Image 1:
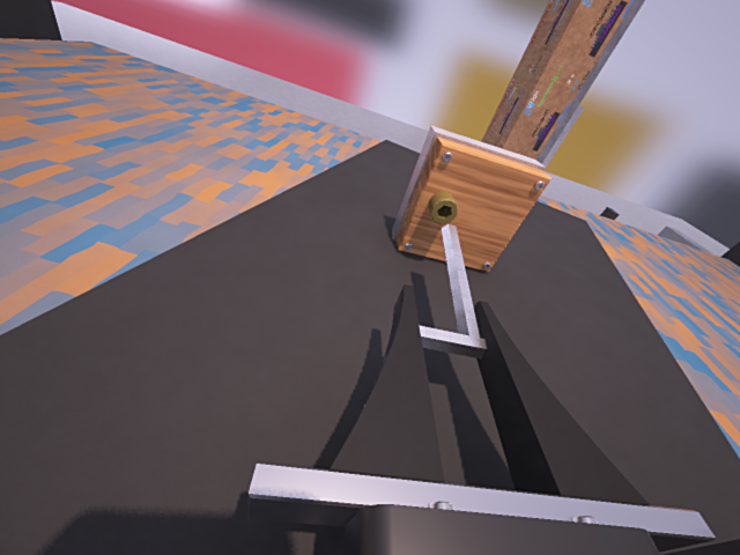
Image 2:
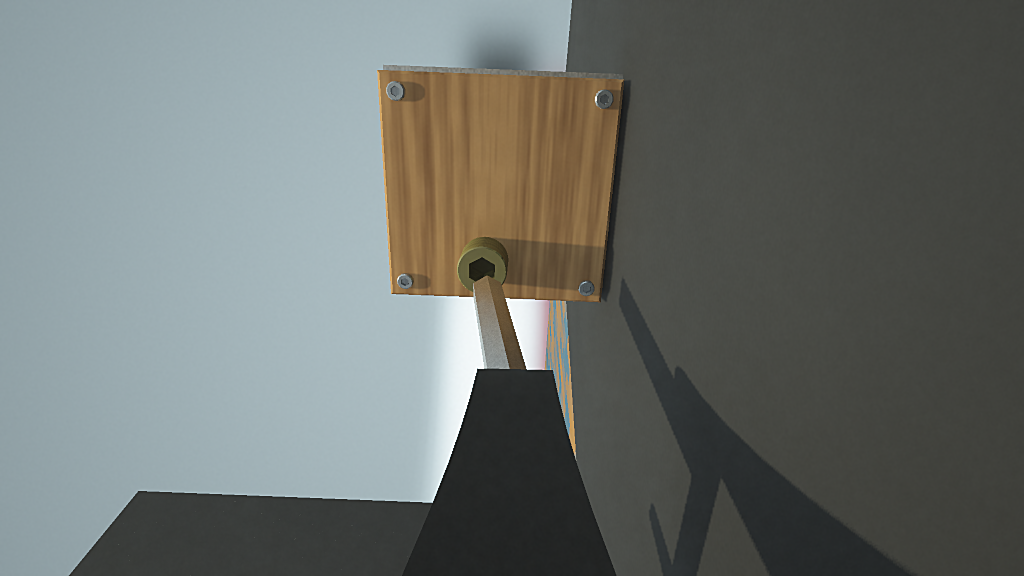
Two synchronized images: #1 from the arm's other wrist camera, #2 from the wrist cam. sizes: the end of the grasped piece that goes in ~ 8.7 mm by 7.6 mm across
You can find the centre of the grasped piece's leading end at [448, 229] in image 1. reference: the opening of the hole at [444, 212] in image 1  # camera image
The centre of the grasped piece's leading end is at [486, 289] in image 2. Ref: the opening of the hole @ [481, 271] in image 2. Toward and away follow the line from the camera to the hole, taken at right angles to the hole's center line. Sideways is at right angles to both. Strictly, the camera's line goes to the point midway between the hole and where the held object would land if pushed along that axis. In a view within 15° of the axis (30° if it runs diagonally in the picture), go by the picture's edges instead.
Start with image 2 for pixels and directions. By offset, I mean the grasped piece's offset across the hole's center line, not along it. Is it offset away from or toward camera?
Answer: Toward
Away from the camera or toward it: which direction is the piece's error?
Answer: Toward the camera.
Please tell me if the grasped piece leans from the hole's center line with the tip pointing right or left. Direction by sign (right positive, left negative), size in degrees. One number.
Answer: -9.3
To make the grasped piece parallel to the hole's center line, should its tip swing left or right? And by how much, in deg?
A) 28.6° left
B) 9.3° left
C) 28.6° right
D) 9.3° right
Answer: D
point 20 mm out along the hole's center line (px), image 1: [452, 229]
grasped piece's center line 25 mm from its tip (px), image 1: [454, 261]
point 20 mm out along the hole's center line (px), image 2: [475, 296]
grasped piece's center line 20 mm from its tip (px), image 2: [494, 321]
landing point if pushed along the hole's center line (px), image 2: [490, 270]
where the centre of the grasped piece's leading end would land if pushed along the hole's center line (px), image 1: [443, 216]
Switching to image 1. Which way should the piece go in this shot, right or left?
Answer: It should go right.
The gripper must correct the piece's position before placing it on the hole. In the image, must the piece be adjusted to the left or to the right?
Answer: To the right
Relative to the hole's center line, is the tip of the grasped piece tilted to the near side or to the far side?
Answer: near side
